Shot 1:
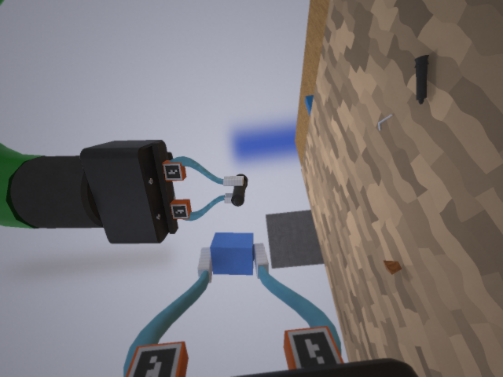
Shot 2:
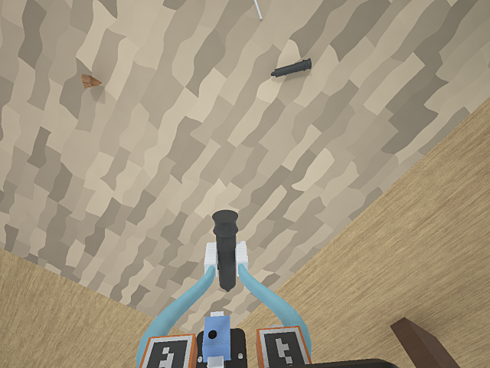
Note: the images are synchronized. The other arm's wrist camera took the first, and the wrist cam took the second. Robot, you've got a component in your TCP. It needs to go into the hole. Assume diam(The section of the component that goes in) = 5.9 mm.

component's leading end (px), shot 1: x=237, y=204
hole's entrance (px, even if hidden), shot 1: x=230, y=248
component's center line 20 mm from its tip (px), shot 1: x=238, y=194
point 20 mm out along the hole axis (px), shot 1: x=234, y=231
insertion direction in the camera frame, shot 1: [-0.05, 0.40, -0.92]
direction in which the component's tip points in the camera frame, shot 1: [-0.02, 0.39, -0.92]
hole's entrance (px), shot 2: x=212, y=334
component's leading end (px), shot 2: x=227, y=290
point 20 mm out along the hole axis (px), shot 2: x=211, y=315
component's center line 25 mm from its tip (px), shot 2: x=226, y=261
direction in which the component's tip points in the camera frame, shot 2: [0.00, 0.92, 0.39]
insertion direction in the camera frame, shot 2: [-0.01, 0.94, 0.35]
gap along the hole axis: 41.4 mm
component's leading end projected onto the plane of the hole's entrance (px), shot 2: x=229, y=332
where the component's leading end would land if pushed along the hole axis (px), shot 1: x=230, y=232
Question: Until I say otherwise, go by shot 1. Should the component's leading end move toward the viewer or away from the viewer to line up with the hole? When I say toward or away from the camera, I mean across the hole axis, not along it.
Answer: away
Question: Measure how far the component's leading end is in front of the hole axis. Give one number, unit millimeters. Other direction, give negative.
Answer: 11.9
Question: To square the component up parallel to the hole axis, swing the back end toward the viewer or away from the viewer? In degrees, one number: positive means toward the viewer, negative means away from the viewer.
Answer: 1
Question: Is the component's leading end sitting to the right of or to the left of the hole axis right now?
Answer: left
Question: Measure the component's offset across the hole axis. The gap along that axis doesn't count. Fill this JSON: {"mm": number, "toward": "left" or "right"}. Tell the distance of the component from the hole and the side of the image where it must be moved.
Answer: {"mm": 2.4, "toward": "right"}
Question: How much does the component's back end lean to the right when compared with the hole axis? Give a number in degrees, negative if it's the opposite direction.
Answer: -2
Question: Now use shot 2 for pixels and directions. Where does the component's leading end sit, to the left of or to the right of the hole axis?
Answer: right
